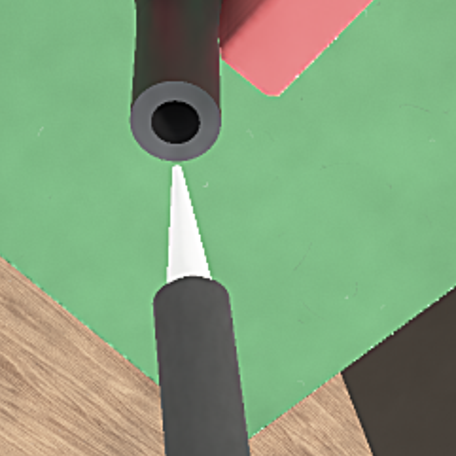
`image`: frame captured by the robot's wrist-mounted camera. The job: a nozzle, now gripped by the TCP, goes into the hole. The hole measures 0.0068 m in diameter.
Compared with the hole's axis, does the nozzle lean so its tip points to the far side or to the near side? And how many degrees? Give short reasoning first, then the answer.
Tip at [176, 169]
30 mm back along its center line: [195, 337]
If it were straight, that would be at [174, 315]
The difference has a component of 23.5 px to the far side
At about 5.86 px/mm, that's 23.5 / 5.86 = 4.0 mm
Its rear end leans asin(4.0 / 30) = 8° that way, so its tip points to the near side
Final answer: Near side, 8°

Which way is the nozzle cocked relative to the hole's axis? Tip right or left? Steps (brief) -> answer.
Tip at [176, 169]
30 mm back along its center line: [195, 337]
If it were straight, that would be at [174, 315]
The difference has a component of 21.7 px right
At about 8.06 px/mm, that's 21.7 / 8.06 = 2.7 mm
Its rear end leans asin(2.7 / 30) = 5° that way, so its tip points left
Final answer: Left

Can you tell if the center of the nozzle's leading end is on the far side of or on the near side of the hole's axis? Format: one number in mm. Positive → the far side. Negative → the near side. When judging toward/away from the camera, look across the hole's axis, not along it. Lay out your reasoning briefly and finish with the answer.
Tip at [176, 169], hole at [175, 122]
Gap along the axis ≈ 1.9 mm
Pushed straight in, it lands at [177, 161]
Its miss has a component of 38.2 px to the far side
Scale that way ≈ 6.2 px/mm
Offset = 38.2 / 6.2 = 6.2 mm
Final answer: 6.2

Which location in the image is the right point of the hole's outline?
[200, 123]

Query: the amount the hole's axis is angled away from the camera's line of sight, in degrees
33°

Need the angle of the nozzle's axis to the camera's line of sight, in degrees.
43°

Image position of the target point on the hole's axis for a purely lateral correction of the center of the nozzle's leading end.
[175, 130]
